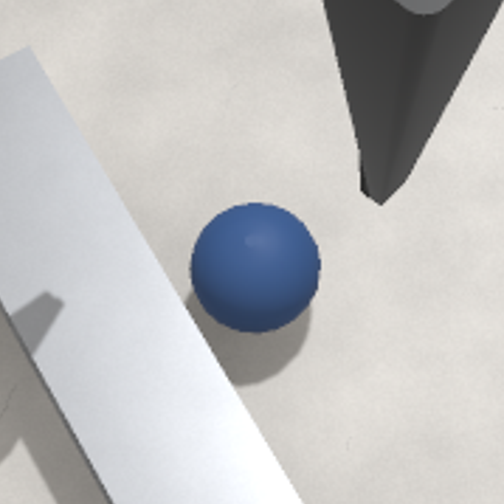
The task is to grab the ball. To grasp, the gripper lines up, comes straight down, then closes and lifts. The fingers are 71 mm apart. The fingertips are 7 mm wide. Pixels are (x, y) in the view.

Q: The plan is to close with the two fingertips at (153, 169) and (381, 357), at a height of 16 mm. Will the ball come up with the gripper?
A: Yes.
